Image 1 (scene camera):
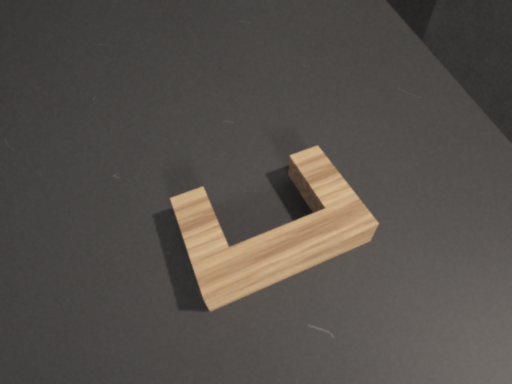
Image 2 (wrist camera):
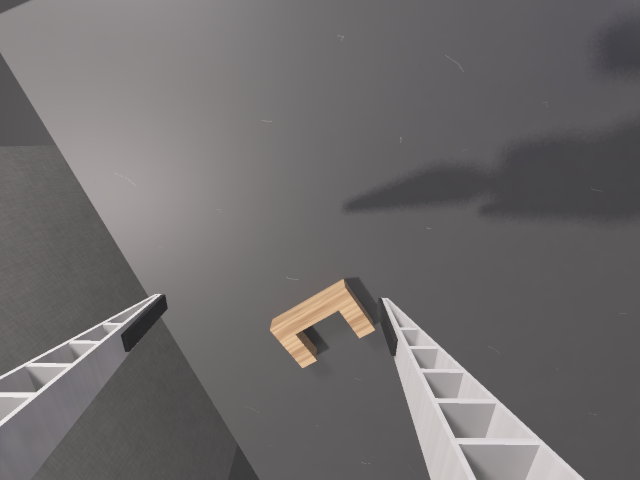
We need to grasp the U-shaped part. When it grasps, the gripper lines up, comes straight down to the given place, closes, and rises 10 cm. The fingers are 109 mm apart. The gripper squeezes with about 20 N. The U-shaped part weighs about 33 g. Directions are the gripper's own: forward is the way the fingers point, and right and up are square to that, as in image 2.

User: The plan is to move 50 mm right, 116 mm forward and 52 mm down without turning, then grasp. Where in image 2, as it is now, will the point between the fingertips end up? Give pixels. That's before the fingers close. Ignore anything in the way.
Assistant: (344, 284)

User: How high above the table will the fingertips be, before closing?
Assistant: 11 mm

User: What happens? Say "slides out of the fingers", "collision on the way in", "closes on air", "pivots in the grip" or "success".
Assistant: slides out of the fingers
